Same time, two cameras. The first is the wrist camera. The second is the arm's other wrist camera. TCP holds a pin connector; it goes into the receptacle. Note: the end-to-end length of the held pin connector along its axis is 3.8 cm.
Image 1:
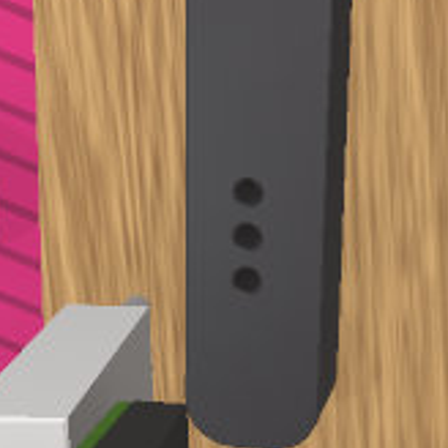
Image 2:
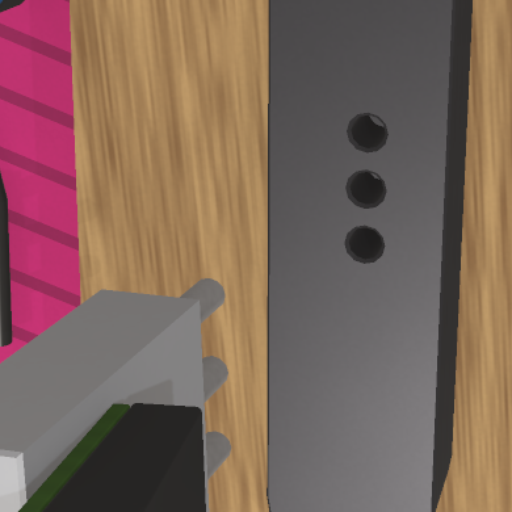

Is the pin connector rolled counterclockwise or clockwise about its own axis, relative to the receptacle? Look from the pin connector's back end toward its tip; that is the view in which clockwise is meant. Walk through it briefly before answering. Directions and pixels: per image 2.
Across its tip, its midline runs from [198, 369] to [226, 372]
Matched to the receptacle, that would run from [198, 368] to [227, 373]
So it's rolled about 2° counterclockwise
Answer: counterclockwise
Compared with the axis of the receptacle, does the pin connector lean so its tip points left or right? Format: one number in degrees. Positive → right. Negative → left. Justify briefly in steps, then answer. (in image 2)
Tip at [212, 371]
10 mm back along its center line: [163, 420]
If it were straight, that would be at [175, 421]
The difference has a component of 12.0 px left
At about 11.01 px/mm, that's 12.0 / 11.01 = 1.1 mm
Its back end leans asin(1.1 / 10) = 6° that way, so its tip points right
Answer: 6
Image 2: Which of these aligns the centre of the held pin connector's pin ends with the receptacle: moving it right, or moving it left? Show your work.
Tip at [212, 371], receptacle at [366, 189]
Gap along the axis ≈ 54.8 mm
Pushed straight in, it lands at [347, 187]
Its miss has a component of 18.4 px left
Scale that way ≈ 7.31 px/mm
Offset = 18.4 / 7.31 = 2.5 mm
Answer: right
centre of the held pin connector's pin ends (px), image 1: [140, 368]
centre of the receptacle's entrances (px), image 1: [247, 237]
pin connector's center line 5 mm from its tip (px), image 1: [128, 386]
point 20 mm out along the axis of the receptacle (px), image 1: [210, 275]
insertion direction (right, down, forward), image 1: [0.06, -0.23, 0.97]
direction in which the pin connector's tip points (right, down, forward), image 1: [-0.05, -0.24, 0.97]
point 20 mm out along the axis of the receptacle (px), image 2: [329, 242]
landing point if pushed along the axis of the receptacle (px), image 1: [261, 238]
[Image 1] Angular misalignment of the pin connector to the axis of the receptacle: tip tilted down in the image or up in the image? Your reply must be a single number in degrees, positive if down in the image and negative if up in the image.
-1
